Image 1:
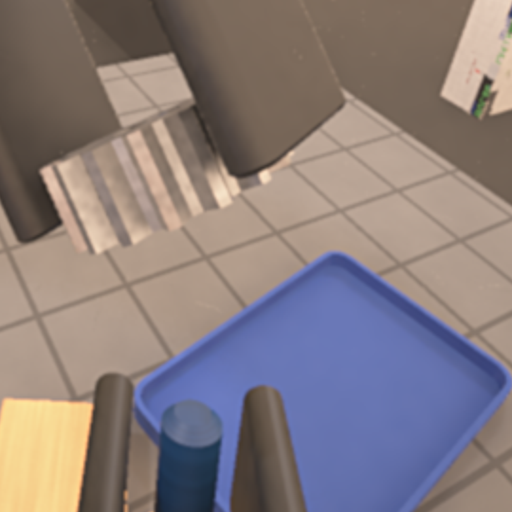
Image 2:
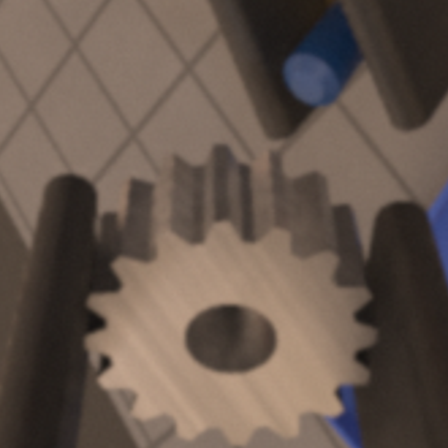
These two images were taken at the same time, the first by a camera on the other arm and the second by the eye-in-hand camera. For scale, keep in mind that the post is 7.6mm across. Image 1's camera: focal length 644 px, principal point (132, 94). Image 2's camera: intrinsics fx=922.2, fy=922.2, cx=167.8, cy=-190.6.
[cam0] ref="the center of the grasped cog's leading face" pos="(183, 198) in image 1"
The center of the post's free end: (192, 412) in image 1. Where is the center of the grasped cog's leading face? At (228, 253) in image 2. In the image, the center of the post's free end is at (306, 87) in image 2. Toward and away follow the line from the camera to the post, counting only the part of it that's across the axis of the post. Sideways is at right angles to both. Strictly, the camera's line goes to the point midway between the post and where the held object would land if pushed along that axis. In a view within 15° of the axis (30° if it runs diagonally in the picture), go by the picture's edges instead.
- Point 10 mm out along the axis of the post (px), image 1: (199, 338)
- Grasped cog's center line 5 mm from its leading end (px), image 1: (165, 159)
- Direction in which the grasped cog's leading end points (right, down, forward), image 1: [0.41, 0.91, -0.01]
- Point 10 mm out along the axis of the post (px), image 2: (269, 136)
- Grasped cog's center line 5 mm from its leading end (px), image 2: (229, 294)
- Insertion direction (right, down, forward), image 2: [0.54, -0.35, 0.76]
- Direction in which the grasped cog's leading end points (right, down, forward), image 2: [0.04, -0.34, 0.94]
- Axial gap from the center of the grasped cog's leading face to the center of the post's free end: 26 mm
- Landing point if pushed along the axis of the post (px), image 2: (334, 99)
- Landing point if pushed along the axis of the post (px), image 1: (166, 398)

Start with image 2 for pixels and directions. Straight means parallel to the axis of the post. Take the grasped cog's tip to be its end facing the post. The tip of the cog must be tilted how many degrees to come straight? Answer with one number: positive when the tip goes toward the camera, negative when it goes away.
+17°

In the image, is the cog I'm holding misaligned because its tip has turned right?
No

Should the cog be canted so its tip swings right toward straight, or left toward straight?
Right

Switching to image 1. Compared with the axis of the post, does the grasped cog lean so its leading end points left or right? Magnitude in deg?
Right, 29°
